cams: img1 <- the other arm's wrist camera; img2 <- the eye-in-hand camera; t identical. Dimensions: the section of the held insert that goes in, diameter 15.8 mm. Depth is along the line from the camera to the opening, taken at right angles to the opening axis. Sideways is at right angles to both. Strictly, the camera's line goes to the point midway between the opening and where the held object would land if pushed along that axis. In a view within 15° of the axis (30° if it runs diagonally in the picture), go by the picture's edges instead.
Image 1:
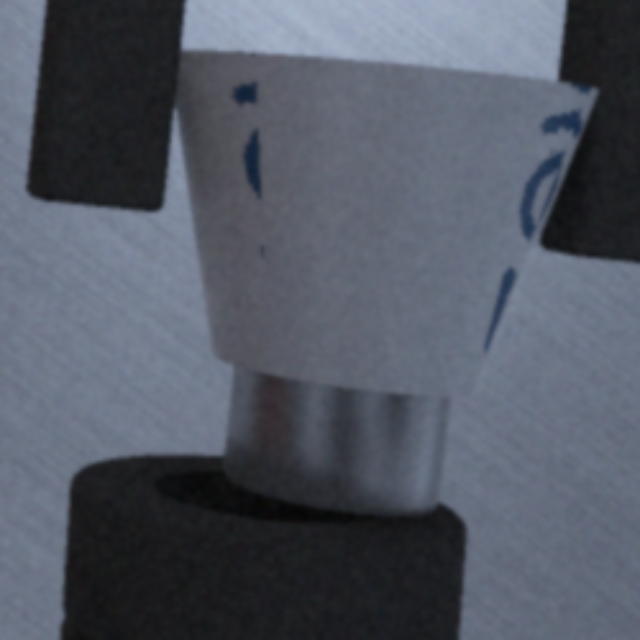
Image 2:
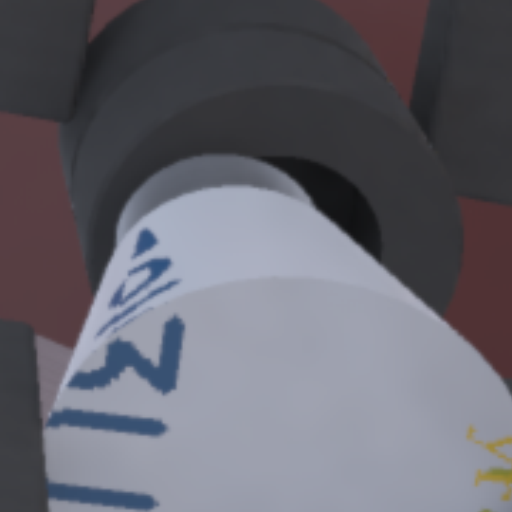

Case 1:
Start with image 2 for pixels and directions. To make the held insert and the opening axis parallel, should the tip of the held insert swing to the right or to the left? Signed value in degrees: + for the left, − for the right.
2.9

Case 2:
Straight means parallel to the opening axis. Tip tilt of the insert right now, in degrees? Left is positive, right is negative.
-2.9°

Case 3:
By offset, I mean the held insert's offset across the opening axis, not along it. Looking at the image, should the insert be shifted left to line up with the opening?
No

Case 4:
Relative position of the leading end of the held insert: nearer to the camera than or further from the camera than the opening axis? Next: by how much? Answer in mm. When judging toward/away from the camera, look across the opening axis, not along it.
3 mm nearer

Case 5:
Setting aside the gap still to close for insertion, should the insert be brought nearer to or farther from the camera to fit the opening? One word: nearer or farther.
farther

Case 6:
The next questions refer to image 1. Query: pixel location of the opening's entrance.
(263, 495)

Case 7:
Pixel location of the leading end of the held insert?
(328, 491)

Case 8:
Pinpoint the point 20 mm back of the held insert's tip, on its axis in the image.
(357, 229)

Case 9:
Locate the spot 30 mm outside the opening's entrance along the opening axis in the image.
(291, 104)

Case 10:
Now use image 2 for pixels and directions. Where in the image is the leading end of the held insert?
(217, 241)

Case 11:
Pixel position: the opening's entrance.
(274, 251)

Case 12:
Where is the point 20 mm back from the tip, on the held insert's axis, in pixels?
(254, 386)

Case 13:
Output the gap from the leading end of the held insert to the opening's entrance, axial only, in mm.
1

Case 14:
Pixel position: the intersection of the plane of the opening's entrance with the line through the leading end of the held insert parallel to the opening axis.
(216, 236)

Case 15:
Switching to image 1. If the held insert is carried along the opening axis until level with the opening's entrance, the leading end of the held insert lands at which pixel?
(327, 502)
